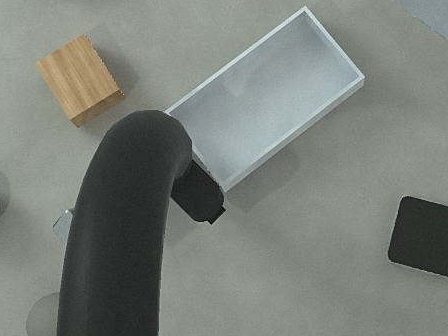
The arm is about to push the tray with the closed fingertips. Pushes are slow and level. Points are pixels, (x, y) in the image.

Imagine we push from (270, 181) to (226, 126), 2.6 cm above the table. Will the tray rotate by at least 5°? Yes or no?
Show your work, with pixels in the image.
In the image, it goes mostly up.
The center of mass is at (265, 100). Projected to the push's height, it's at (264, 96).
The push's line passes left of the center of mass.
Pushing up, left of the center of mass, turns it clockwise.
Answer: Yes
